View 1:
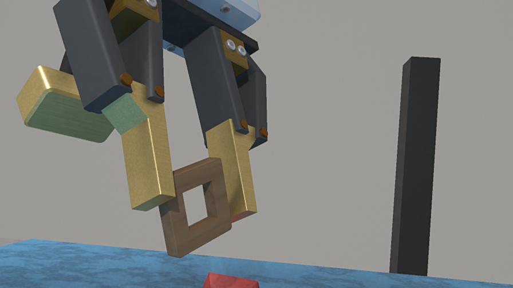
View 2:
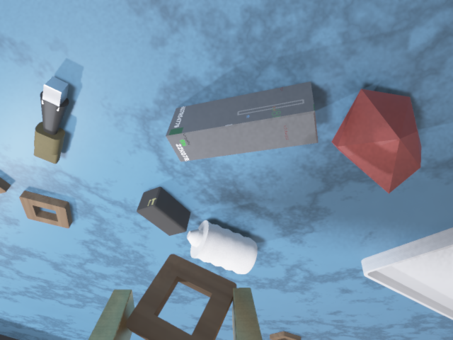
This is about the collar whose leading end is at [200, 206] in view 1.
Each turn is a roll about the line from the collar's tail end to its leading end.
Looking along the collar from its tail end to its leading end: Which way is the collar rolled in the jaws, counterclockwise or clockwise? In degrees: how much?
27 degrees clockwise
